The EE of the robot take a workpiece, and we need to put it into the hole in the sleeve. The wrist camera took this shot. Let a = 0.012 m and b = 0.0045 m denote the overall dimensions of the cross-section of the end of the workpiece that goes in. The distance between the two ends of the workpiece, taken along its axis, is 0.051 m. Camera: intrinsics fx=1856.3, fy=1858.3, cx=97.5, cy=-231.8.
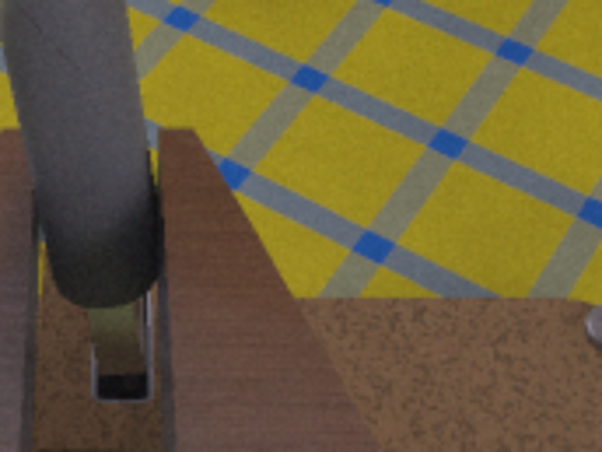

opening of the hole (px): (121, 343)
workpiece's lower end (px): (121, 321)
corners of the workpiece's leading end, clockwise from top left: (98, 271), (143, 268), (145, 374), (98, 377)
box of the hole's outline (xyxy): [95, 290, 149, 399]
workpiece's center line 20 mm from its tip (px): (96, 188)
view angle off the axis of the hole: 37°
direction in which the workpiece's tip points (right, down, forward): [0.12, 0.78, 0.61]
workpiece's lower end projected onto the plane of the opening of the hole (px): (121, 337)
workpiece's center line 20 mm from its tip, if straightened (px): (123, 180)
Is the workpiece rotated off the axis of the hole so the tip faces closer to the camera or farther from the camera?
farther
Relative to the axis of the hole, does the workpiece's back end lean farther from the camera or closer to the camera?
closer
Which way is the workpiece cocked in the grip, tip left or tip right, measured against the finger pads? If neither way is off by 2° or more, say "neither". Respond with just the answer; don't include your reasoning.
right
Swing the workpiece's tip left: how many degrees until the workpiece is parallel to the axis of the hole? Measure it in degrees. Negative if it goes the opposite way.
7
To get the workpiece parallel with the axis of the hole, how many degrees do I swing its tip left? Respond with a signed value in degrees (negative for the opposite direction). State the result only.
7
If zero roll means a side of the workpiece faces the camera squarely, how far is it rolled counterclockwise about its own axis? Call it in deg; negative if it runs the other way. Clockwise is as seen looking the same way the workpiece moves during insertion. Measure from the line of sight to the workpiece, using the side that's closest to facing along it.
-8
